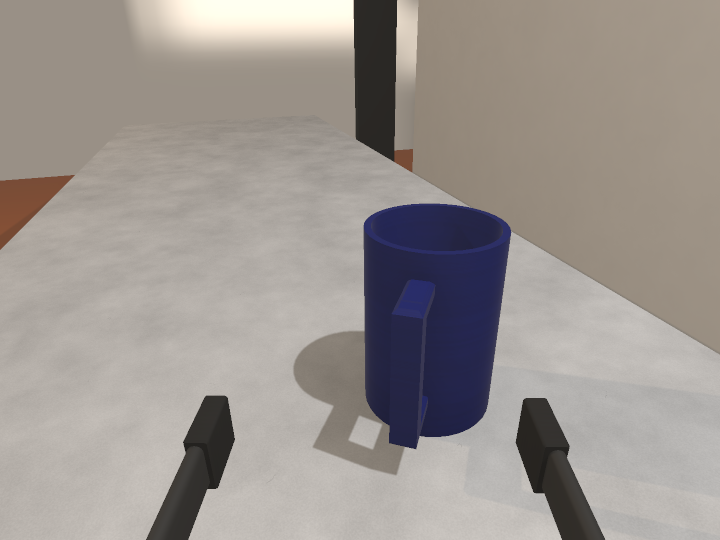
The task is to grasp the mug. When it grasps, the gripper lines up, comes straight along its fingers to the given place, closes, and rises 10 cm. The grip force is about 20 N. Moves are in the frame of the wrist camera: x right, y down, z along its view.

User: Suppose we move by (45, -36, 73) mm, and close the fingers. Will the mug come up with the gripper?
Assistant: Yes.

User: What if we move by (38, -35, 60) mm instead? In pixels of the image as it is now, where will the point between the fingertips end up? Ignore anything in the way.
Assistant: (462, 286)

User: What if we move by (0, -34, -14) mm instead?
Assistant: (375, 301)
